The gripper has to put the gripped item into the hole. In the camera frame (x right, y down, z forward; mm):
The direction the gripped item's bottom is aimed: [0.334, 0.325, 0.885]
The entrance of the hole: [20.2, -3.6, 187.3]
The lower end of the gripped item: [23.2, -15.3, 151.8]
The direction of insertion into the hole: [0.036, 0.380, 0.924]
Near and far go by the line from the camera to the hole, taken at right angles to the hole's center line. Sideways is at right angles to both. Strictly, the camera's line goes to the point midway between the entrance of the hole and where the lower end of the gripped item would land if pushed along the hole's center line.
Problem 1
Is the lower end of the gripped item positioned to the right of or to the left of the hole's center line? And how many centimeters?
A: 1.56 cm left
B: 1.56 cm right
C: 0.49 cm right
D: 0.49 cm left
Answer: C
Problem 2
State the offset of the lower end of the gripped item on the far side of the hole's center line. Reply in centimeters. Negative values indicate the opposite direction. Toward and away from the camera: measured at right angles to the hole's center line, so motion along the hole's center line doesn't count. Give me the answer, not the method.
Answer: -0.17
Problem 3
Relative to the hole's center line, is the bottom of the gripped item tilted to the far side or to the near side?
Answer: Far side
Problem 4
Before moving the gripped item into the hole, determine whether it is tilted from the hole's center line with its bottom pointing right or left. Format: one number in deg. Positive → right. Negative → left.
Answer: 17
